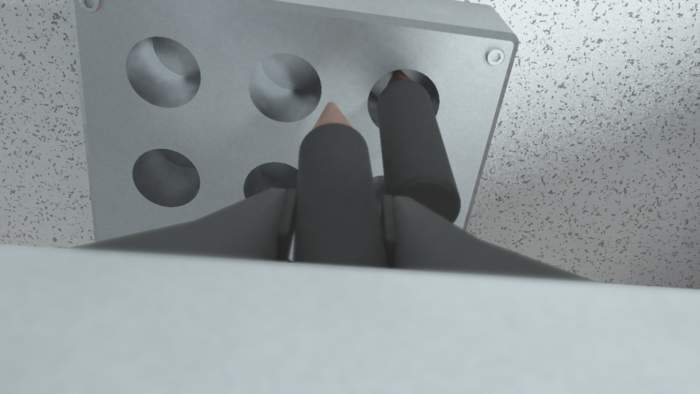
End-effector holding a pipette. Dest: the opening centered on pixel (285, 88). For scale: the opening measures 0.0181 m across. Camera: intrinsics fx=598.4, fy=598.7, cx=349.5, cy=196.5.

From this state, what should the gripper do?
Tilt the pipette's back end 3 degrees left, pivoting on its tip. Move the pipette 11 mm left and 4 mm away from the camera. Then guide it straight in.
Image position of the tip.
(331, 106)
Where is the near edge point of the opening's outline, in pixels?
(290, 53)
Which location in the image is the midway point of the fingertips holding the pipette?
(339, 206)
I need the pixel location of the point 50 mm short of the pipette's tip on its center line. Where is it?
(338, 232)
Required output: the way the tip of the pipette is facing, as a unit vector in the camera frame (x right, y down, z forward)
[-0.05, -0.52, 0.86]
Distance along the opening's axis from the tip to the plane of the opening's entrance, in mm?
15 mm
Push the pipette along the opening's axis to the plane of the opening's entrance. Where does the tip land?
(332, 83)
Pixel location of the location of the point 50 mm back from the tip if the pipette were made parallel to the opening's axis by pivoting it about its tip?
(322, 232)
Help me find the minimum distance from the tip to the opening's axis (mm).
12 mm
